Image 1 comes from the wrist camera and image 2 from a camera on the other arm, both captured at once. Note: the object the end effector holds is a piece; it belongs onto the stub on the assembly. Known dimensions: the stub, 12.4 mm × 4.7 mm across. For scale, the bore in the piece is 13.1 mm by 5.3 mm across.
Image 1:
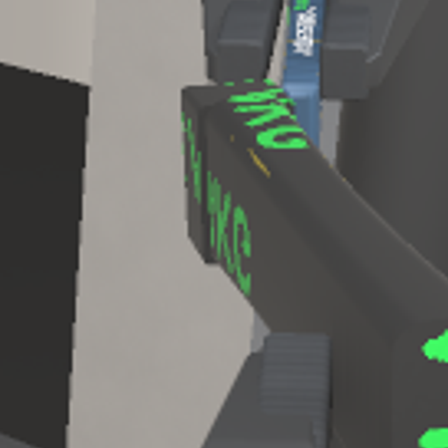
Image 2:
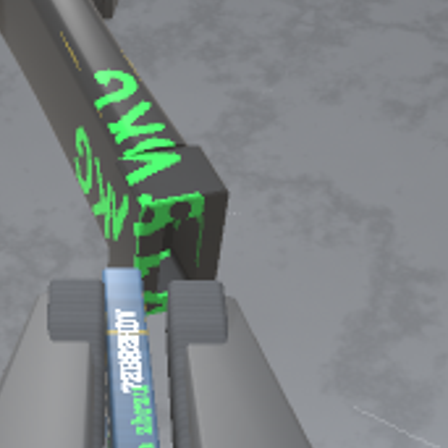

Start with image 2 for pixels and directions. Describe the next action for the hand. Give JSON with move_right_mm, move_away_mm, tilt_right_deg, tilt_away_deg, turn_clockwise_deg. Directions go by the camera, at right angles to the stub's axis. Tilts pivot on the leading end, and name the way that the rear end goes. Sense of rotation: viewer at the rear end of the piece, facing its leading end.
{"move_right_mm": -8.1, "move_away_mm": 0.0, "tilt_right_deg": 16, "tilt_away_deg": 14, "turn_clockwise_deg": 0}
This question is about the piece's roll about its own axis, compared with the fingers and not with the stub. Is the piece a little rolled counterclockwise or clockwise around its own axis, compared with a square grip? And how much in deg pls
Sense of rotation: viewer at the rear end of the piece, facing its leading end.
Counterclockwise, 2°
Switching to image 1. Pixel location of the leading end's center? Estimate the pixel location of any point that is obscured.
(230, 160)
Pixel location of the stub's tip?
(299, 132)
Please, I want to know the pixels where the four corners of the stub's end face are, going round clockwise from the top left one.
(285, 92), (313, 93), (312, 172), (286, 171)
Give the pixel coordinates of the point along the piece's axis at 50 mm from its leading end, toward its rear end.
(344, 304)
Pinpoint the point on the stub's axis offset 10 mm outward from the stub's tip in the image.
(295, 170)
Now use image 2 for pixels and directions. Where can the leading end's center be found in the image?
(179, 257)
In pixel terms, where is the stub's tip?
(120, 307)
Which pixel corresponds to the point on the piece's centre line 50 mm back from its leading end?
(59, 44)
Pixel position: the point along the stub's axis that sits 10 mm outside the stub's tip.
(116, 264)
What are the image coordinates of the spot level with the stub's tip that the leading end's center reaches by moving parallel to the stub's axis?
(186, 299)
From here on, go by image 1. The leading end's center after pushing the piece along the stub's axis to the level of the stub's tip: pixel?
(236, 123)
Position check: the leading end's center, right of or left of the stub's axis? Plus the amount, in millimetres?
Left, 8.1 mm
